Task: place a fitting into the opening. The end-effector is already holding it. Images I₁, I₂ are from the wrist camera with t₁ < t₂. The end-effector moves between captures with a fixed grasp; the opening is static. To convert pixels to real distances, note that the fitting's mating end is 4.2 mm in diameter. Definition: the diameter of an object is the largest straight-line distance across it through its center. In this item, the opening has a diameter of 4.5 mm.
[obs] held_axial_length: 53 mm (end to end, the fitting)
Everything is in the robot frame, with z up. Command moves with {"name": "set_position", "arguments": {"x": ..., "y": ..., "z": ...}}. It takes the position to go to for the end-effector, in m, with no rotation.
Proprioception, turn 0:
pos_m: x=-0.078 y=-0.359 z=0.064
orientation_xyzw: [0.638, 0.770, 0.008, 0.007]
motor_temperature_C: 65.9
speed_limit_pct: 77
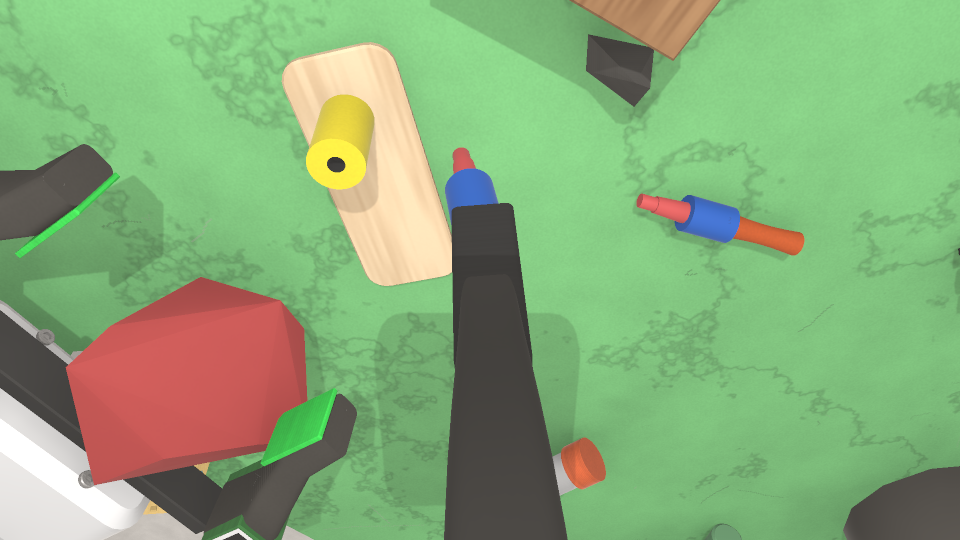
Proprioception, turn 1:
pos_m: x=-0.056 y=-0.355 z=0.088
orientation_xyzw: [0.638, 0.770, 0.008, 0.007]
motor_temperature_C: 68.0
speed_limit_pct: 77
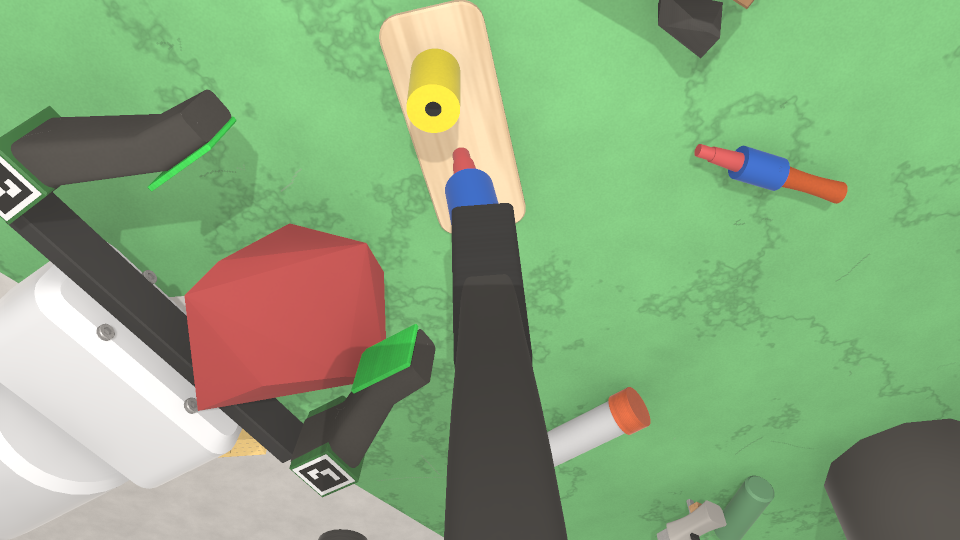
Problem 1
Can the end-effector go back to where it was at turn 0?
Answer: {"name": "set_position", "arguments": {"x": -0.078, "y": -0.359, "z": 0.064}}
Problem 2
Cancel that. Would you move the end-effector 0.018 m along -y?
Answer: {"name": "set_position", "arguments": {"x": -0.056, "y": -0.373, "z": 0.088}}
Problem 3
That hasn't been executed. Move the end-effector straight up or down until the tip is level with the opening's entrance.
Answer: {"name": "set_position", "arguments": {"x": -0.056, "y": -0.355, "z": 0.063}}
